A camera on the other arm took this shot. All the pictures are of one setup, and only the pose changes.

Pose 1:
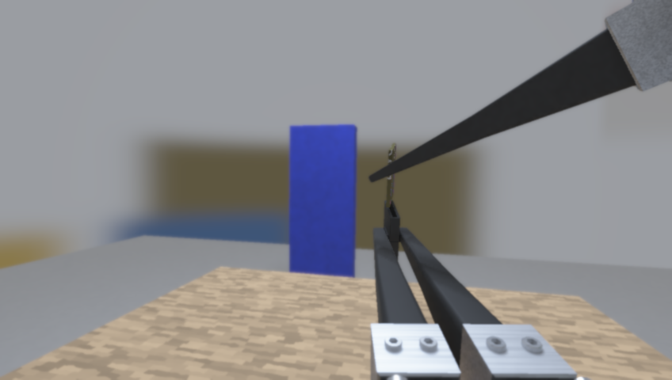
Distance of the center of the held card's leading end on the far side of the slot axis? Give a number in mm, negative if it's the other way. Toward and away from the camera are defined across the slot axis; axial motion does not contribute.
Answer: 6
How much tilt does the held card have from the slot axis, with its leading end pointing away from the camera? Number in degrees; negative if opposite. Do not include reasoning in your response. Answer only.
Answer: -1
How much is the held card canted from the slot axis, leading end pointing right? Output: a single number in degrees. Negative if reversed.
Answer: -1
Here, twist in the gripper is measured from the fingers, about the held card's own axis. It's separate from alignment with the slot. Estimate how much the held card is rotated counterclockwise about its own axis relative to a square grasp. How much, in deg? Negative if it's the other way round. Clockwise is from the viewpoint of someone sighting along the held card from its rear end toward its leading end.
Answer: 25
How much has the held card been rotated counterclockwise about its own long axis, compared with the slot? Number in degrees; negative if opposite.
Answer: -14
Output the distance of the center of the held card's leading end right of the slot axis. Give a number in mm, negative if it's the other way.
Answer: -1
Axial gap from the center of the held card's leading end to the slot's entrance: 3 mm

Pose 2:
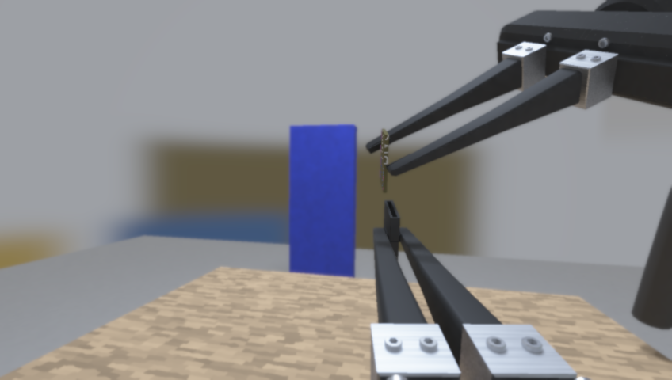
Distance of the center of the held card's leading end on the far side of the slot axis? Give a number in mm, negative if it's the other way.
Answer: 7
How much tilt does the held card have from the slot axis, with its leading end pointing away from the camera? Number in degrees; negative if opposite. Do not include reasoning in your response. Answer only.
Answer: 0
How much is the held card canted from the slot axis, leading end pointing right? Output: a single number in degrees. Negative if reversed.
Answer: 0
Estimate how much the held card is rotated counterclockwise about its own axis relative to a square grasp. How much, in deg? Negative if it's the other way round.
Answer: -21
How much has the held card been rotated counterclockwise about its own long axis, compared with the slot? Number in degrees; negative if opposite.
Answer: -2
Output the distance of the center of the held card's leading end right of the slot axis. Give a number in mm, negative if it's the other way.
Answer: -5
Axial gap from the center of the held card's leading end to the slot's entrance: 11 mm

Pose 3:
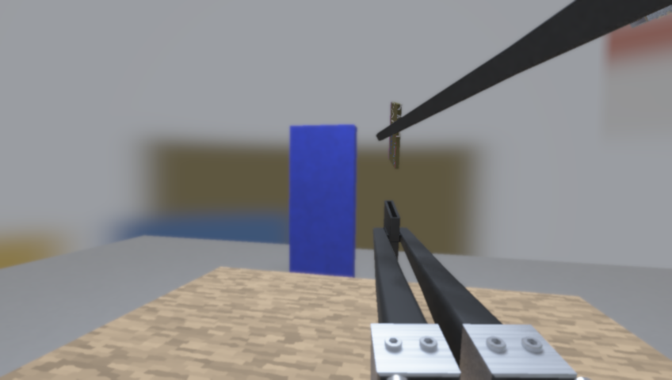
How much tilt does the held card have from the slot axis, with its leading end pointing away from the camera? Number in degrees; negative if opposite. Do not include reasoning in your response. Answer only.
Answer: 0
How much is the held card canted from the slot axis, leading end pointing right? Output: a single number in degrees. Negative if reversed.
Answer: 0
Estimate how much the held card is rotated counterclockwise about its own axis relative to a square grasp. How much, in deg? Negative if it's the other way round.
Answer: 25
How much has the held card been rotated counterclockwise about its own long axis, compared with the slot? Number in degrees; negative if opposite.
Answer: 0
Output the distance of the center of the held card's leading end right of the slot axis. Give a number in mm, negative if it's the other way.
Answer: 0
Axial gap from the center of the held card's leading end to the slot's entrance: 26 mm

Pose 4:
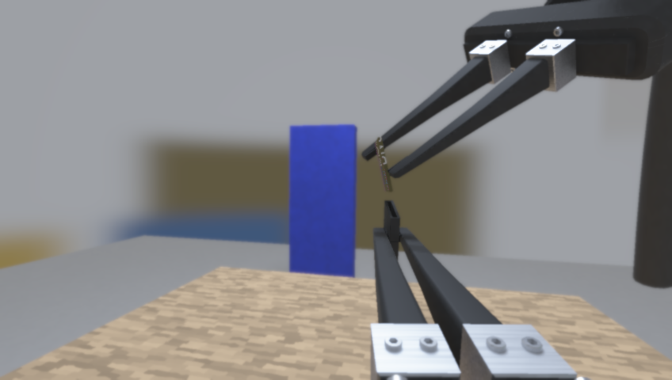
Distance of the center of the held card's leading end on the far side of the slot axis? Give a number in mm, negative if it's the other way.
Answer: 13
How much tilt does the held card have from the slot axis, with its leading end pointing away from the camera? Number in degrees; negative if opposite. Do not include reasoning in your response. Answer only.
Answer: -16
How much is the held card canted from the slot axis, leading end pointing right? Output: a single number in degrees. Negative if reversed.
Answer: 14
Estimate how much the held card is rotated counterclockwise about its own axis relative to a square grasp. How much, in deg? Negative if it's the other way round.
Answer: -23
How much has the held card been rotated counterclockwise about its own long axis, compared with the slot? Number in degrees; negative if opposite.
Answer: 0
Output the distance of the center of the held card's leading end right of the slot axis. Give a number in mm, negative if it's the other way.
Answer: -2
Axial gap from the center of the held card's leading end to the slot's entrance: 6 mm

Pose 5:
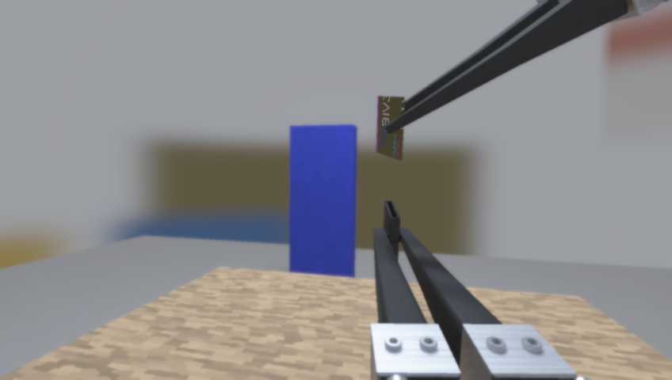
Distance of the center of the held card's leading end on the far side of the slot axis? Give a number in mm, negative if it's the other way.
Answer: 5
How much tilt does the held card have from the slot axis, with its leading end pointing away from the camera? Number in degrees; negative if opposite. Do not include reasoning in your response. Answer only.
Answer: 0
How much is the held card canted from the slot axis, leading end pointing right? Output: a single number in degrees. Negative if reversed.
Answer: 0
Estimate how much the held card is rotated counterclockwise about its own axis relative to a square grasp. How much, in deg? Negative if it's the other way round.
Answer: 24
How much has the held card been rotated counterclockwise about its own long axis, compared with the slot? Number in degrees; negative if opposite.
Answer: 24
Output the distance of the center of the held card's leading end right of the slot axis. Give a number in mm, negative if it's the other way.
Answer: -3
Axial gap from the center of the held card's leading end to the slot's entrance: 29 mm

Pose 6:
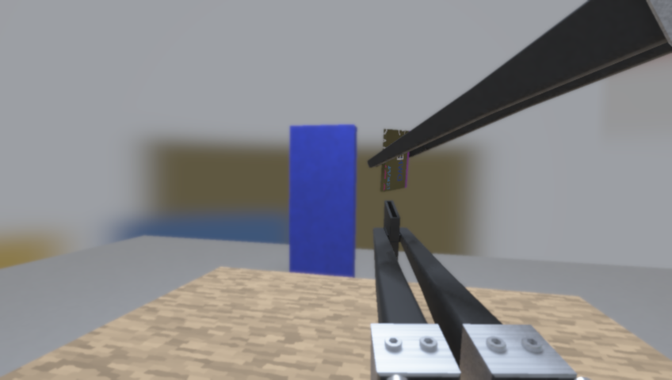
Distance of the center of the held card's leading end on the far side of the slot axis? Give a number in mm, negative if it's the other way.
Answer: -5
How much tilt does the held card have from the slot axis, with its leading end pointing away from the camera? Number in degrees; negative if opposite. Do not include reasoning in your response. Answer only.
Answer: -9
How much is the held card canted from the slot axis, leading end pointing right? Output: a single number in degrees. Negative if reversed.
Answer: -1
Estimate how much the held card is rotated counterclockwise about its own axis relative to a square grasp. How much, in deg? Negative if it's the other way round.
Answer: 6
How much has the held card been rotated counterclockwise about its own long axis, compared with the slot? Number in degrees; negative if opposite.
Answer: -40
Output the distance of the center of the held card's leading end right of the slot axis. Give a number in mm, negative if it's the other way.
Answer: 1
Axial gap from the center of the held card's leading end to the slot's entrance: 13 mm

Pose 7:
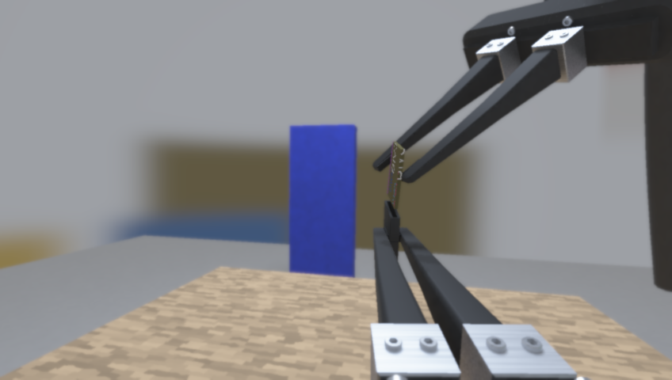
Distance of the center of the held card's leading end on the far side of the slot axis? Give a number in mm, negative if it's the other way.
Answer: 0
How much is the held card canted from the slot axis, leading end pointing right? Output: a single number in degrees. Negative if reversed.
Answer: -4
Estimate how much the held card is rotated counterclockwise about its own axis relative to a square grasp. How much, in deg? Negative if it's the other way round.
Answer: -25
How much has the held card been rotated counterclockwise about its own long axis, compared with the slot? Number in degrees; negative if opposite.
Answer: 1
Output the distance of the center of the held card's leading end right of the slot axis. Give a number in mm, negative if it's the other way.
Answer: 0
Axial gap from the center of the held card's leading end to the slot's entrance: 5 mm

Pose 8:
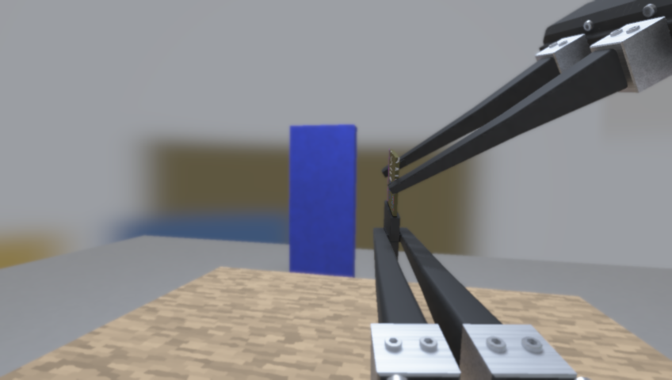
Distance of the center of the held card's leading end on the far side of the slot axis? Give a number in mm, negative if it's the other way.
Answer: 0
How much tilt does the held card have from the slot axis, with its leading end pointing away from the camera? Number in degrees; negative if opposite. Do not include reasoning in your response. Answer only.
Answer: 0
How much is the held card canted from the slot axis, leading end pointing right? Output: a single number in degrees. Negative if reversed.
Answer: 0
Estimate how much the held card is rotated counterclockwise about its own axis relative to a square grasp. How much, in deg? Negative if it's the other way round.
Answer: 0
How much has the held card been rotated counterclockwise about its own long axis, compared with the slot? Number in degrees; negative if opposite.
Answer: 0
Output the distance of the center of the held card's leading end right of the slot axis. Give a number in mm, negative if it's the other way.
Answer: 0
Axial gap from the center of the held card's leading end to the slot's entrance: 0 mm
